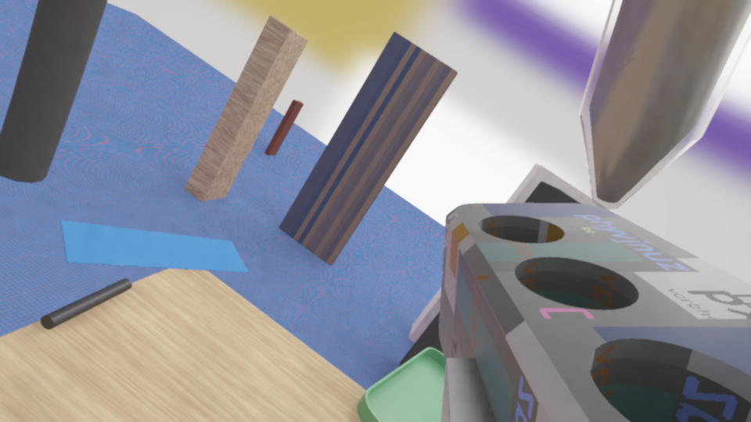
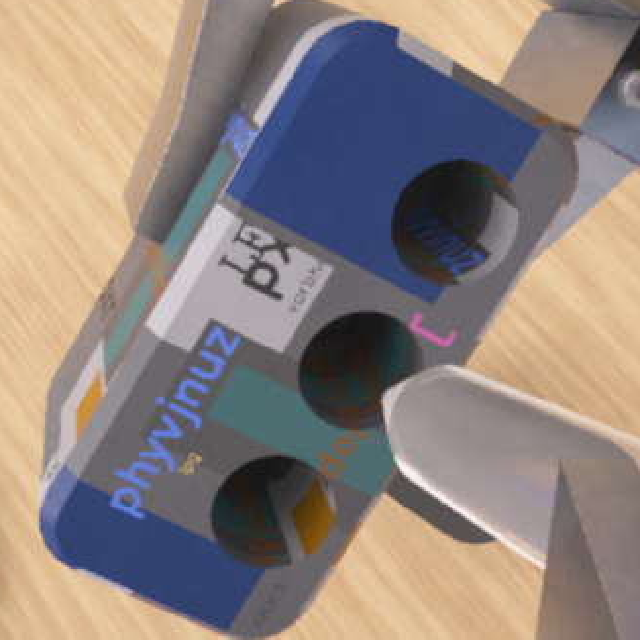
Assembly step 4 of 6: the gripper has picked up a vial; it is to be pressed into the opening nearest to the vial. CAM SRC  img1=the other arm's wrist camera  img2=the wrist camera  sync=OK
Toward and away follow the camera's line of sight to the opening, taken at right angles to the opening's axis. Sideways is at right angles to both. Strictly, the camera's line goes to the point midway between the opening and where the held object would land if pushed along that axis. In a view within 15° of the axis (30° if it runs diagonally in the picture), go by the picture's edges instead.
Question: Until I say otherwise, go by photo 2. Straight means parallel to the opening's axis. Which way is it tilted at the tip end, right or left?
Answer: left
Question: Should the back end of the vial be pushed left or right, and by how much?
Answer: Left, 14°
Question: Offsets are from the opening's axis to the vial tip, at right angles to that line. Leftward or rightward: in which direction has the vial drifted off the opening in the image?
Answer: Rightward
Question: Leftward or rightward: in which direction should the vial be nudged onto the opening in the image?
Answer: Leftward
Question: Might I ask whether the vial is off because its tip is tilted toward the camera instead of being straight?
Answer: No
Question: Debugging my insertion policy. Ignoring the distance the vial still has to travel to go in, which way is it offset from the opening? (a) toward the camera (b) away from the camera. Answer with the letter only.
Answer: a
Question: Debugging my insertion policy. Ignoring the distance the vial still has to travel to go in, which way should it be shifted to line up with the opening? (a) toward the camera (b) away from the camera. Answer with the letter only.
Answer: b
